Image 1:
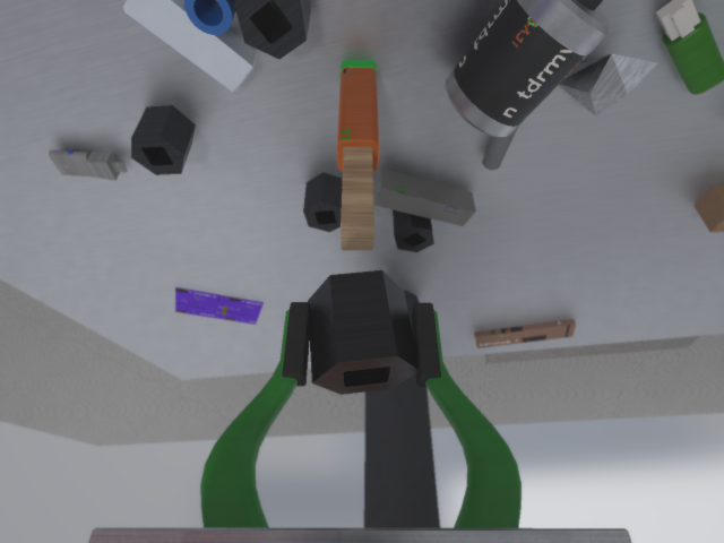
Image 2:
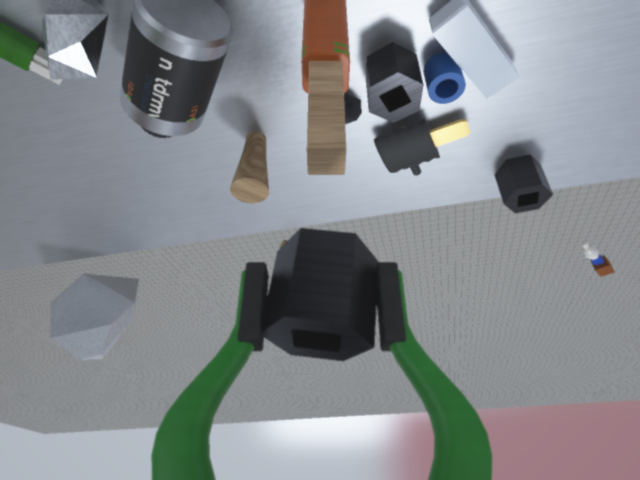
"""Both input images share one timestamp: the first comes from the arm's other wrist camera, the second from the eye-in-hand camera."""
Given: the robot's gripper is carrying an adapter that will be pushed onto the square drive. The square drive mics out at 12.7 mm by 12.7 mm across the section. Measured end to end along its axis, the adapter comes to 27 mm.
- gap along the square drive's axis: 30.1 mm
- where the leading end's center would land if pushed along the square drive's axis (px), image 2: (327, 182)
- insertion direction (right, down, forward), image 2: [0.00, -0.81, 0.59]
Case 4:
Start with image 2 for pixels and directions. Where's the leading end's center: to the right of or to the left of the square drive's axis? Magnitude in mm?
right, 0.1 mm
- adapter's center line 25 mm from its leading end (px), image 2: (317, 332)
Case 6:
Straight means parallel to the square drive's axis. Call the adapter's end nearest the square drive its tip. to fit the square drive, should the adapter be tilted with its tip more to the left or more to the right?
left
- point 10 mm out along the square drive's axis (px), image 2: (326, 184)
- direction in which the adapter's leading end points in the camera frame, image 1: [-0.12, -0.83, 0.55]
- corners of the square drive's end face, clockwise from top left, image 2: (306, 147), (346, 147), (344, 174), (307, 174)
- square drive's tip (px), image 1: (357, 240)
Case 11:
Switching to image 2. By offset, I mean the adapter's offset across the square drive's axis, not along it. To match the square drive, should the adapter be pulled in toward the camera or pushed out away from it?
Pulled in
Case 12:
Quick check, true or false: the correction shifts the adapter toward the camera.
True
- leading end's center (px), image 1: (356, 295)
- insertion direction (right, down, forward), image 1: [0.00, -0.83, 0.56]
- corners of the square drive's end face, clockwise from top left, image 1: (340, 229), (374, 230), (373, 250), (341, 250)
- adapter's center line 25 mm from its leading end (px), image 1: (365, 369)
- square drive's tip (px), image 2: (326, 161)
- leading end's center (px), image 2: (327, 255)
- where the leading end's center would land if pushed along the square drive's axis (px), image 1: (356, 223)
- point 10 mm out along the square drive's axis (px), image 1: (357, 261)
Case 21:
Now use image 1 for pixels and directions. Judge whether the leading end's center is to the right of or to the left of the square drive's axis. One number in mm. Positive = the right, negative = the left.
-0.3
